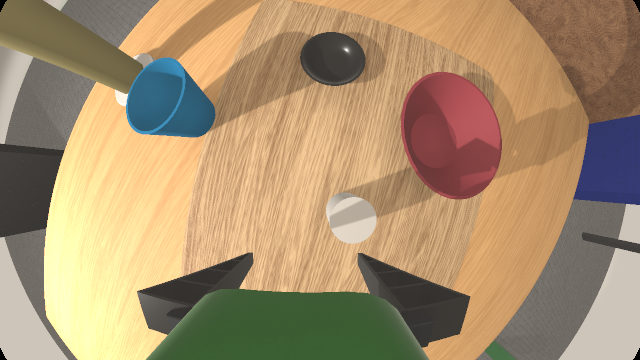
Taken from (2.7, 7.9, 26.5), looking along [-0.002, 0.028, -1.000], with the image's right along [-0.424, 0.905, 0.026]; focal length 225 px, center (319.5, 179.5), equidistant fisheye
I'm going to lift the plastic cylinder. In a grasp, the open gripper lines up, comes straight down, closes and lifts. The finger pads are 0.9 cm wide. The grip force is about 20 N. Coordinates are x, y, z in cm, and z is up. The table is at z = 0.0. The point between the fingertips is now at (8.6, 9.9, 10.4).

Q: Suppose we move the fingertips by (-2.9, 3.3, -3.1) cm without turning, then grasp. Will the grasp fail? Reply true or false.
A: true

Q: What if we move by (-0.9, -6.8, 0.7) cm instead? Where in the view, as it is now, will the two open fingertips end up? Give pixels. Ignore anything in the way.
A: (180, 209) and (278, 213)

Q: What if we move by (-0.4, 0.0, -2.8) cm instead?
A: (262, 244) and (353, 244)

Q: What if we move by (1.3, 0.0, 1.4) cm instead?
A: (242, 278) and (353, 280)

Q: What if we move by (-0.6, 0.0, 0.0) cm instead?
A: (256, 251) and (361, 251)

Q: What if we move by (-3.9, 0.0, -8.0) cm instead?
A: (285, 202) and (359, 201)

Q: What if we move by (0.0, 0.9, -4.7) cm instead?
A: (273, 245) and (356, 245)

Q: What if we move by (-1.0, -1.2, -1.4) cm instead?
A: (248, 235) and (346, 236)

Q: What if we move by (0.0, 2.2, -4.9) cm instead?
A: (286, 250) and (367, 249)
